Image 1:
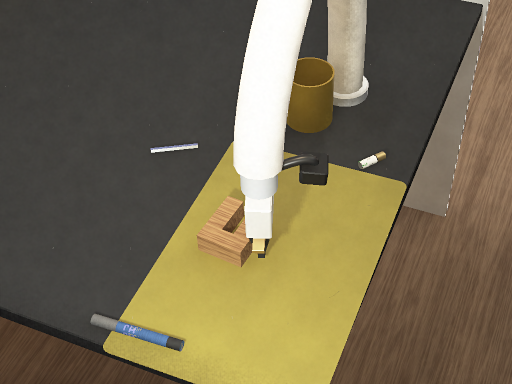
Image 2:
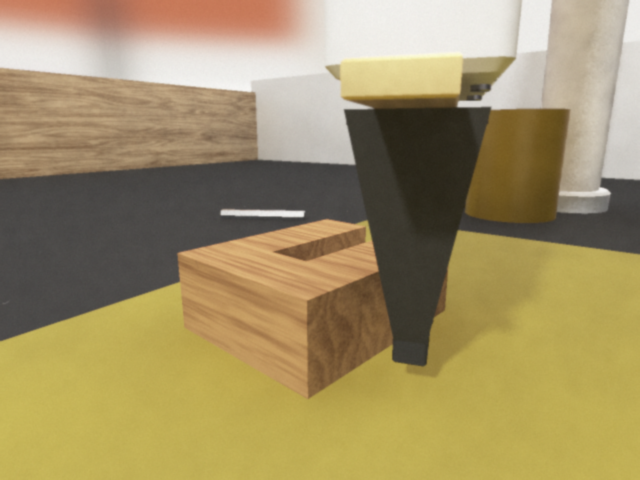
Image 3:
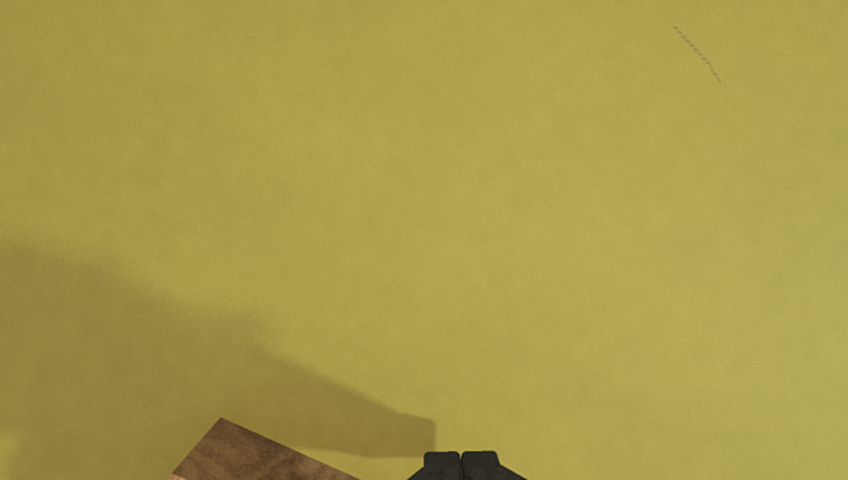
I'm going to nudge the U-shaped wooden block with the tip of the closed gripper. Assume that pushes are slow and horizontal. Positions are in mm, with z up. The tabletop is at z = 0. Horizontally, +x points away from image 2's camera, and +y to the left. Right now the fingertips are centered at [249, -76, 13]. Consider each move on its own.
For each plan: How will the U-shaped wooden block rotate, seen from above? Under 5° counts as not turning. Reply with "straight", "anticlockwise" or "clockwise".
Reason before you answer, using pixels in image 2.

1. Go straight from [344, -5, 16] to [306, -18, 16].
Center of mass: [315, 285]
Path: [248, 259] to [262, 283]
Looking along the push, its line passes 21 mm right of the center of mass.
Pushing on the right turns it counterclockwise.
Answer: anticlockwise

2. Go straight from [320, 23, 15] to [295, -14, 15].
Center of mass: [315, 285]
Path: [185, 275] to [251, 293]
Looking along the push, its line passes 19 mm right of the center of mass.
Pushing on the right turns it counterclockwise.
Answer: anticlockwise

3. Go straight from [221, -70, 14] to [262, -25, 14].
Center of mass: [315, 285]
Path: [411, 399] to [267, 330]
Looking along the push, its line passes 39 mm left of the center of mass.
Pushing on the left turns it clockwise.
Answer: clockwise
